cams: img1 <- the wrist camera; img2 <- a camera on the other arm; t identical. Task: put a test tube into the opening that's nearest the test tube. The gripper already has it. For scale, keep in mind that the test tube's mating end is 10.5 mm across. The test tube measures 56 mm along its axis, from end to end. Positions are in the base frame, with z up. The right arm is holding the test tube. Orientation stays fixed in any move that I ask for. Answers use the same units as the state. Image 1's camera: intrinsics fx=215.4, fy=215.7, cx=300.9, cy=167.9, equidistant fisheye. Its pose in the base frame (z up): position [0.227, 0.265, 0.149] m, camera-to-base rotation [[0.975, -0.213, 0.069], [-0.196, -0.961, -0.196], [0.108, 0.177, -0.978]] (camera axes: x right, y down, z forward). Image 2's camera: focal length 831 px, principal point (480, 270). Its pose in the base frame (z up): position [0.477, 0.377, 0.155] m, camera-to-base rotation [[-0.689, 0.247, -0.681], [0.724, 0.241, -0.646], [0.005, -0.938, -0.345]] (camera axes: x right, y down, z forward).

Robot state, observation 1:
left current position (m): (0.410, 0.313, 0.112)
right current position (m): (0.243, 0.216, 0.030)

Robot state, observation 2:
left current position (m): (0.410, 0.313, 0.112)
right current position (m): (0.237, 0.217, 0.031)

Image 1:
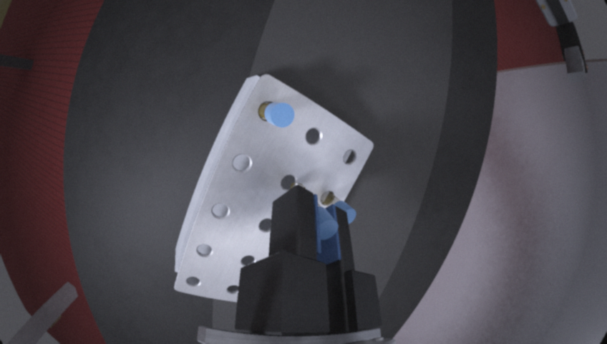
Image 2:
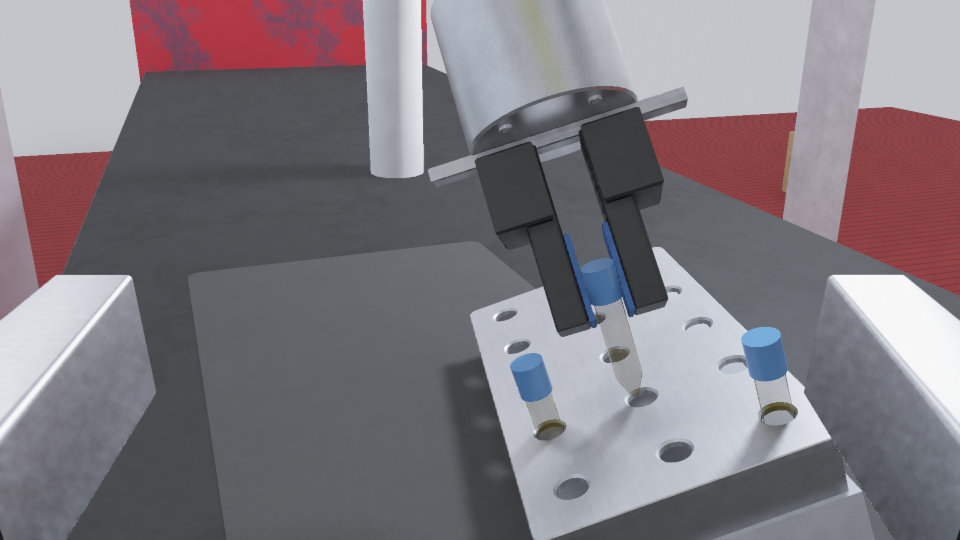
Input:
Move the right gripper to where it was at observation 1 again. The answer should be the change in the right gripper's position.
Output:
(0.006, -0.001, -0.001)
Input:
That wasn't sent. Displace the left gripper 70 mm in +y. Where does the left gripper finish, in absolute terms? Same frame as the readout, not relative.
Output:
(0.410, 0.383, 0.112)
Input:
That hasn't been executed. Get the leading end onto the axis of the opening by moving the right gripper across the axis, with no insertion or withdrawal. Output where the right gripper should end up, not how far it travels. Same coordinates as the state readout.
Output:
(0.235, 0.218, 0.032)
